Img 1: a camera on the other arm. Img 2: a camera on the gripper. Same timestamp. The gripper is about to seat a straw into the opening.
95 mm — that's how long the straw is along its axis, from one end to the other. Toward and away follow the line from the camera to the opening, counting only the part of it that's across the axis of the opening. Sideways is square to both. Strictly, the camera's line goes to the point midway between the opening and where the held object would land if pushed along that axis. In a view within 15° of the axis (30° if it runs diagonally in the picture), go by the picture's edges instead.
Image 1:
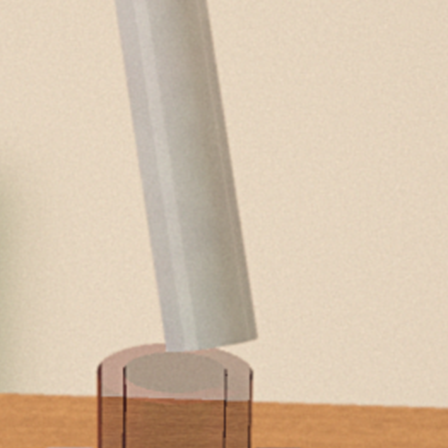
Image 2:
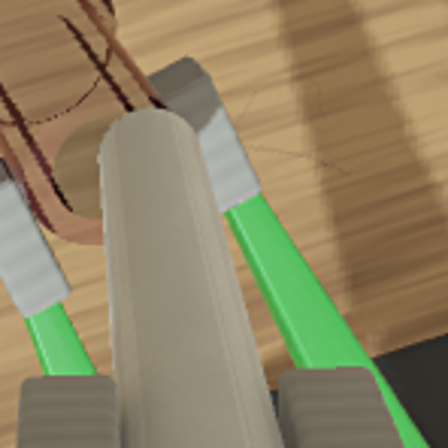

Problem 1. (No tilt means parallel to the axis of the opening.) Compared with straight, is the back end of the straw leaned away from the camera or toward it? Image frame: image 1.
Away from the camera
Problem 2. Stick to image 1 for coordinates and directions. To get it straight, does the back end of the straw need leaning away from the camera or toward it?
Toward the camera
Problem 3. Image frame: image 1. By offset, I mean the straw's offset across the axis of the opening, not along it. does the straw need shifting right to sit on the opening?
no
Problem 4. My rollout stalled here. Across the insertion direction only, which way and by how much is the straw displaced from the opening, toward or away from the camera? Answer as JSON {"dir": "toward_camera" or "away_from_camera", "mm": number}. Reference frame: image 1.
{"dir": "away_from_camera", "mm": 0.8}
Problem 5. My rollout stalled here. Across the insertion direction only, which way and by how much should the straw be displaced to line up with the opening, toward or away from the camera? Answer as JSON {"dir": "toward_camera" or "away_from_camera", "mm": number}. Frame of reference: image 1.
{"dir": "toward_camera", "mm": 0.8}
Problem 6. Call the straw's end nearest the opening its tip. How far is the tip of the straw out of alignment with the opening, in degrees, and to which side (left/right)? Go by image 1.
10 degrees, right
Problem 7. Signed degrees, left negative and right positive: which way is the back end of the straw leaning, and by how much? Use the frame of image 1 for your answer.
-10°
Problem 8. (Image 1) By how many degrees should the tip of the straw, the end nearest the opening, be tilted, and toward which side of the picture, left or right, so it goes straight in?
10° to the left
